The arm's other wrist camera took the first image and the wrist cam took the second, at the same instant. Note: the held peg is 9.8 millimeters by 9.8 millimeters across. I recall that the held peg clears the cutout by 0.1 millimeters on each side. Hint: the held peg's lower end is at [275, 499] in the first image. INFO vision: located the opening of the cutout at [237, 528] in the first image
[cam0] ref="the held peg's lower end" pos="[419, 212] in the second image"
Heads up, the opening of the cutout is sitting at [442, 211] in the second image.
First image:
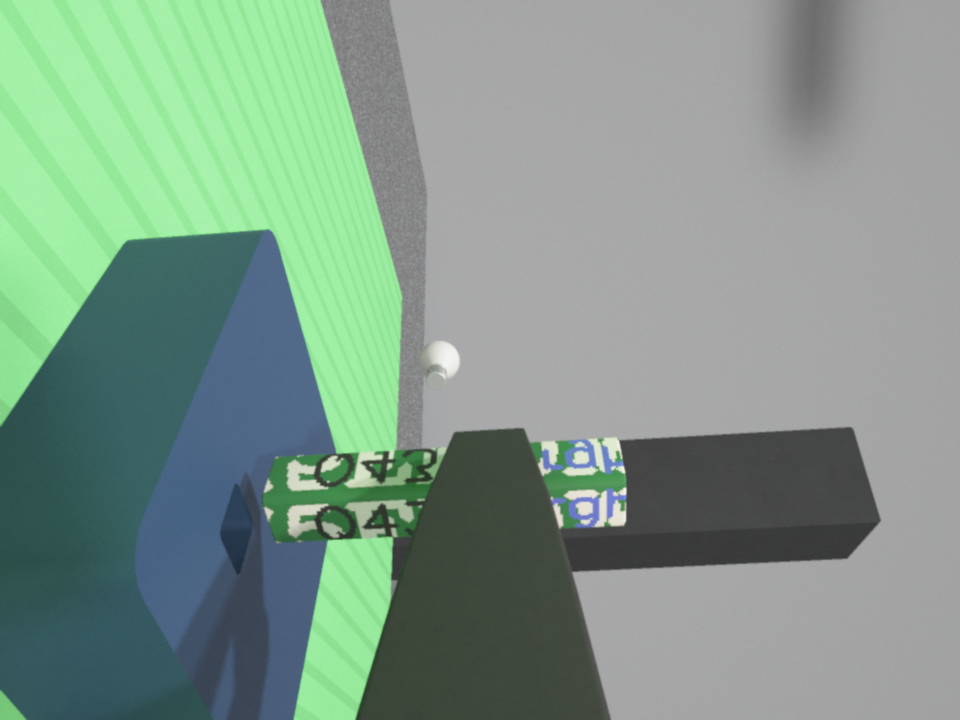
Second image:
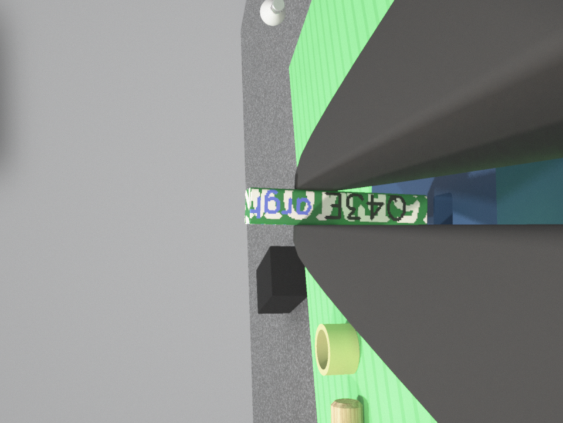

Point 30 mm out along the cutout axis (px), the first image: [441, 518]
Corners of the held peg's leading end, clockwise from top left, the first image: [275, 453], [289, 499], [276, 546], [260, 499]
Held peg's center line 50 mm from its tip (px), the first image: [609, 481]
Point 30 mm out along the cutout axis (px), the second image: [344, 207]
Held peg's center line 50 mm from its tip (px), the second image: [253, 206]
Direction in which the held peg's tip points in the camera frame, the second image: [0.98, 0.03, 0.22]
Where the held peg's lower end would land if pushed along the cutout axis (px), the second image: [432, 212]
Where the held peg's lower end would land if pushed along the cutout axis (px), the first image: [246, 501]

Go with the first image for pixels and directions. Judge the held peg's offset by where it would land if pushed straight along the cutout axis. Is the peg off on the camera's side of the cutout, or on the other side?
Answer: the other side

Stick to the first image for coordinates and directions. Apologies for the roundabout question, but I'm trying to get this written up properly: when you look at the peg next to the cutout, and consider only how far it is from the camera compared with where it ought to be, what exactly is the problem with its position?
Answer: It's too far from the camera
